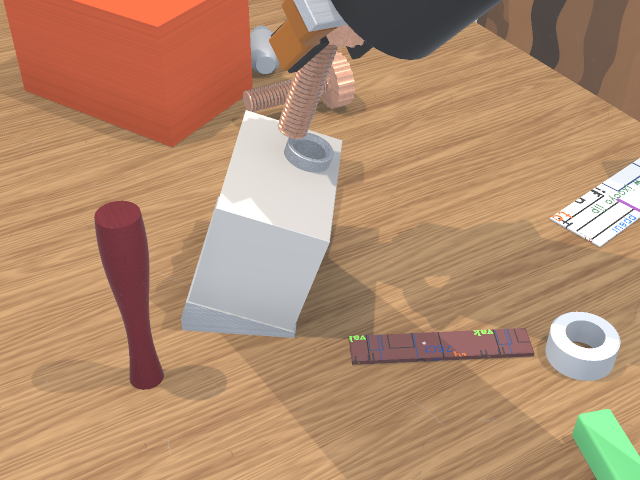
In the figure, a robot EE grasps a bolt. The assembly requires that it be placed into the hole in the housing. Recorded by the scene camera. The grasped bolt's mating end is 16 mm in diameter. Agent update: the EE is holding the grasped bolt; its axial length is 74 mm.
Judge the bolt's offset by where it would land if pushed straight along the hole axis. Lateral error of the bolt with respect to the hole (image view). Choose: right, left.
Left

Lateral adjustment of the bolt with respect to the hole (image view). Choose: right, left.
Right
